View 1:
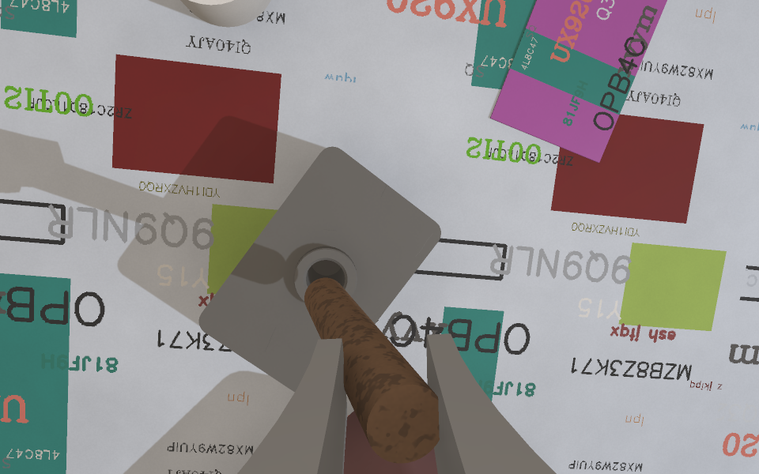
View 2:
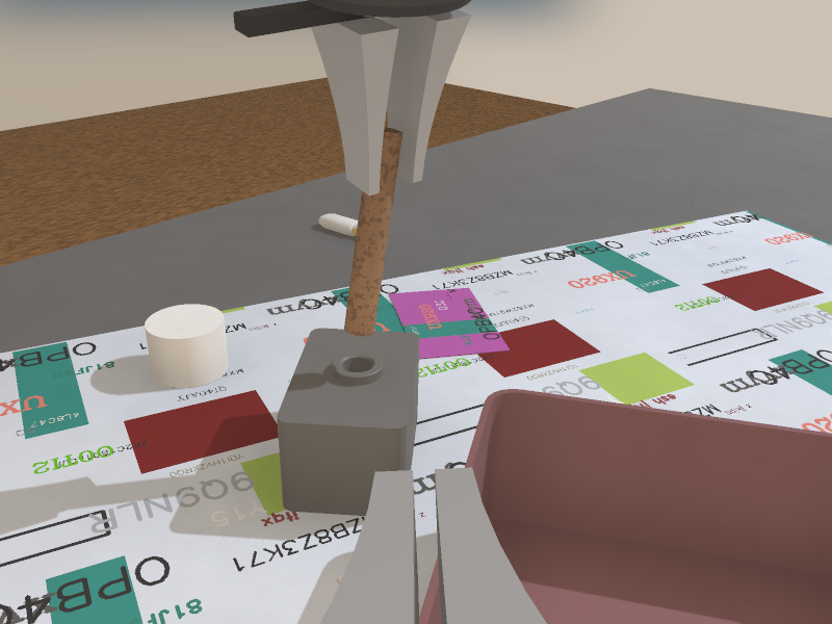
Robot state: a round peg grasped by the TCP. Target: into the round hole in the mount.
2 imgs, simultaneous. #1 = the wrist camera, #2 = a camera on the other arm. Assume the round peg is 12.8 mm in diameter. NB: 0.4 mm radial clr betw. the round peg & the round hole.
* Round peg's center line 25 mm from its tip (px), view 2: (366, 274)
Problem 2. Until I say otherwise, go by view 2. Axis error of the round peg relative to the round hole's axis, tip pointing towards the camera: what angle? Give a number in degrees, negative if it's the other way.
5
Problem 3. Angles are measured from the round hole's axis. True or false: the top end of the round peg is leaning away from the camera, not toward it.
True
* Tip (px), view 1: (324, 297)
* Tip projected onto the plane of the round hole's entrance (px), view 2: (359, 365)
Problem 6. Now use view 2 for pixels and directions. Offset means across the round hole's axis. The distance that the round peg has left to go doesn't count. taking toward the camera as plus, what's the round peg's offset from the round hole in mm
+1.7 mm
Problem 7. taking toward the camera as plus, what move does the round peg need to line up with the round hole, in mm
-1.7 mm
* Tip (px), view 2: (359, 330)
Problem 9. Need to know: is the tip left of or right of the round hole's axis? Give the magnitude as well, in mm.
1.0 mm right
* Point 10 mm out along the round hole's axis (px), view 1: (325, 286)
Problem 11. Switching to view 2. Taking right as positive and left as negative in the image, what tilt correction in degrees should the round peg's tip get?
8°
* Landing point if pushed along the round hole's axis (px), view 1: (325, 285)
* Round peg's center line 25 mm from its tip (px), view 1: (338, 319)
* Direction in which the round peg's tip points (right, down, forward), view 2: [-0.15, 0.93, 0.35]
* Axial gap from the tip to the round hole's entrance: 17.0 mm
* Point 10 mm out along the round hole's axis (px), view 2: (357, 343)
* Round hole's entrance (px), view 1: (325, 279)
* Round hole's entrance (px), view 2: (357, 363)
